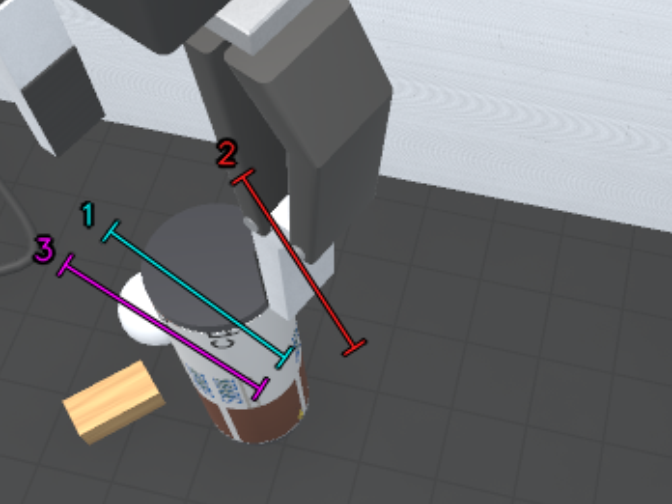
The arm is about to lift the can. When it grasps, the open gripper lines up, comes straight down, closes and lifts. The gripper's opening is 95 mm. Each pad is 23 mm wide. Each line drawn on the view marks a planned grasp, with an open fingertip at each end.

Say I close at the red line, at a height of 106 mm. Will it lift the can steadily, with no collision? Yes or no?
No
